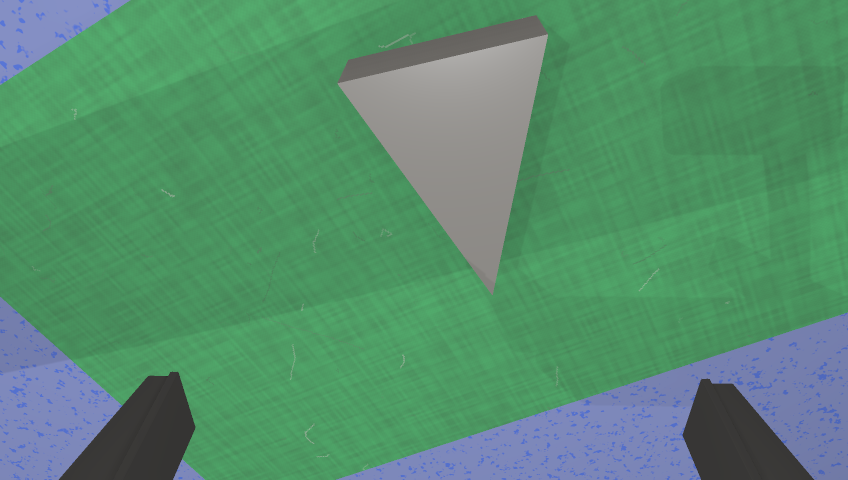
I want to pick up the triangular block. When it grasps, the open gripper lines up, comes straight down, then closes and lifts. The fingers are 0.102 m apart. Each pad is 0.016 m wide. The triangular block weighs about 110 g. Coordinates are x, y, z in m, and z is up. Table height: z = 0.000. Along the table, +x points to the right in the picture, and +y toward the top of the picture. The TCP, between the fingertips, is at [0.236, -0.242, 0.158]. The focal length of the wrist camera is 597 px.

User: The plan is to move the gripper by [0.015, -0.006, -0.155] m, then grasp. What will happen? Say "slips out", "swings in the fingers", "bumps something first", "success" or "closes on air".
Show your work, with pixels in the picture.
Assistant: Open fingertips: [355, 135] and [594, 136]
Their height above the table: 0.002 m
Way in: clear.
The fingers overlap it by 0.028 m from their tips.
Width at the pads: 0.051 m
Once gripped, the pads press on it about 20° from head-on.
Weight: about 110 g
Center of mass: [459, 135], 0.005 m horizontally from the middle of where it's gripped
The pads can hold that.
Answer: success

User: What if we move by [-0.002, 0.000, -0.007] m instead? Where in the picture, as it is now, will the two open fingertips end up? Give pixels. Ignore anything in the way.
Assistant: [193, 373] and [670, 380]

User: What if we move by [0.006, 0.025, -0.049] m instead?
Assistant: [258, 183] and [667, 186]
